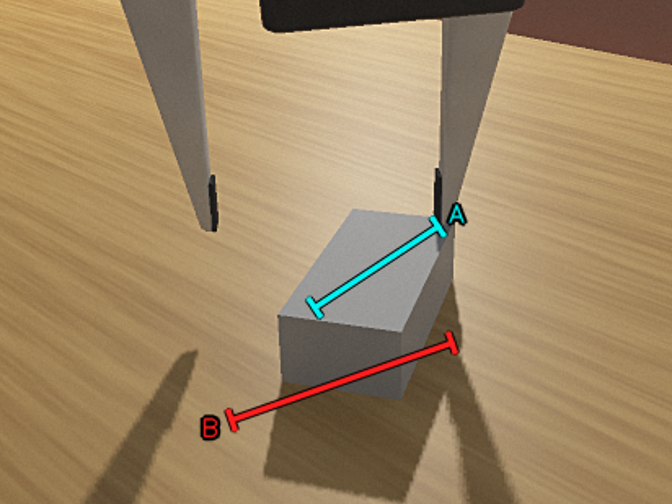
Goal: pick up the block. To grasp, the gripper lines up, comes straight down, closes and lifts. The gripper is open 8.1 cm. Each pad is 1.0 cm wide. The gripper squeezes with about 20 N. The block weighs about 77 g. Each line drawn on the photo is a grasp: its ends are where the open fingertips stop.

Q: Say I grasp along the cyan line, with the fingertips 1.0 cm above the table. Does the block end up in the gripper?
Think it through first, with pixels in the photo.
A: Open fingertips: [314, 307] and [438, 226]
Way in: a finger hits the block at [322, 274].
Answer: No
